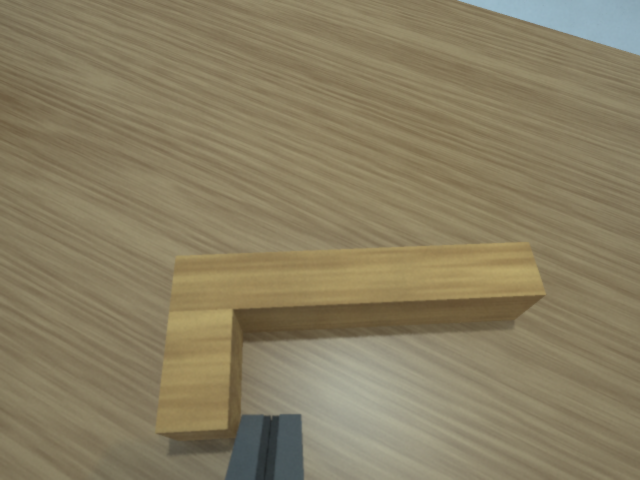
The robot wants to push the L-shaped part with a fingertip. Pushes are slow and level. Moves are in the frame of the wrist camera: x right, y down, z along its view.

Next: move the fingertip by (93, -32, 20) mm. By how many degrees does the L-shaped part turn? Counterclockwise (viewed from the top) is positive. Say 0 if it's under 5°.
0
